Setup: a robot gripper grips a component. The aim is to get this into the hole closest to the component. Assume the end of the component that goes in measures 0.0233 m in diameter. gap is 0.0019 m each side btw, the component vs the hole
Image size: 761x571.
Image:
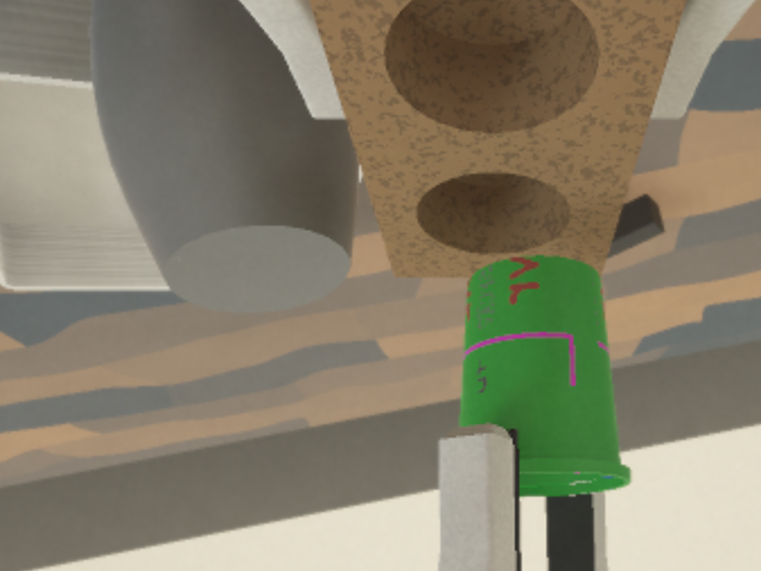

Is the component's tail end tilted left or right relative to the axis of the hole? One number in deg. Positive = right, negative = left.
+1.0

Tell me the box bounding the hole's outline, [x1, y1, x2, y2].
[416, 172, 570, 253]

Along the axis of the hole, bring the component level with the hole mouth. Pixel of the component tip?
(533, 218)

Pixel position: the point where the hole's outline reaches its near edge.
(491, 172)

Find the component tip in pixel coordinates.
(534, 285)

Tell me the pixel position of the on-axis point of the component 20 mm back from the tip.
(536, 397)

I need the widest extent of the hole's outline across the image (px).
154

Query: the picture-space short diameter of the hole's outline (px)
81

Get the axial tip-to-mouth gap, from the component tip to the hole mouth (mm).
12.5

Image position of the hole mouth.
(493, 217)
